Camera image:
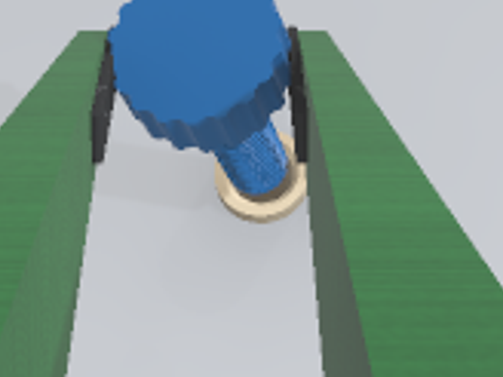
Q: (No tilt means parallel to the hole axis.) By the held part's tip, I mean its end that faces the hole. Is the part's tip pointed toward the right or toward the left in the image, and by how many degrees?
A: Toward the right, 6.3°
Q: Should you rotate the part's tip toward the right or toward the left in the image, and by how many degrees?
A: Toward the left, 6.3°
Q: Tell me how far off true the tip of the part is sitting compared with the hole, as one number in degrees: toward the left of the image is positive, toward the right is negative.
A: -6.3°
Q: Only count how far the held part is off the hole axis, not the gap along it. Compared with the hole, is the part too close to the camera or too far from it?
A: Too close
